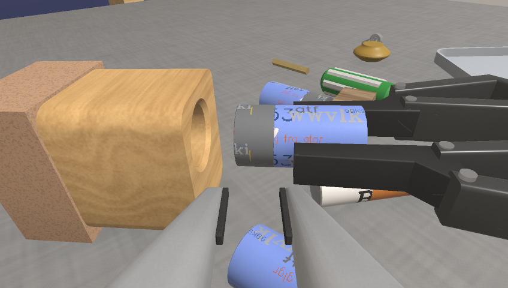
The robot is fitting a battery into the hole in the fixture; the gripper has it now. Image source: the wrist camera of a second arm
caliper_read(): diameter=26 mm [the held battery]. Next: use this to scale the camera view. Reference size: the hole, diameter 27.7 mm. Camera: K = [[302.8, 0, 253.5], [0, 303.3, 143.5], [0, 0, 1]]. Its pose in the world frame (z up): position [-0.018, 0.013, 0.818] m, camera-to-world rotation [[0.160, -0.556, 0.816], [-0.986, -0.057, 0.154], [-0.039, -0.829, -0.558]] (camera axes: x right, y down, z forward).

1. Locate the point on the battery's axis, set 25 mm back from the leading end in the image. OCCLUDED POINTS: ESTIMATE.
(297, 136)

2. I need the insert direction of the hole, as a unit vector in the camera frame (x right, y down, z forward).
[-0.99, -0.02, 0.10]

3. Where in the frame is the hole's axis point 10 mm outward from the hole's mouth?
(224, 135)

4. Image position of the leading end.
(238, 135)

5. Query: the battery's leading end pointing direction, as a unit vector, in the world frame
[-0.06, 1.00, 0.00]

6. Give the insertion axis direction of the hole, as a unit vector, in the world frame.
[-0.06, 1.00, 0.00]

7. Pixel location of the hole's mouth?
(202, 135)

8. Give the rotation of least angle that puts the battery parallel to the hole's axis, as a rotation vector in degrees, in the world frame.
[0, 0, 0]

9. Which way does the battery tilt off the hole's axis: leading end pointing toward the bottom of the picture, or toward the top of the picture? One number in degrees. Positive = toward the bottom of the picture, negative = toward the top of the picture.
0.0

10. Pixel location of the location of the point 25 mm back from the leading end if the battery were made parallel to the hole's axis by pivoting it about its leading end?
(297, 136)

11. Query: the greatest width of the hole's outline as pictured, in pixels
64

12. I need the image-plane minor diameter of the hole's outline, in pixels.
17
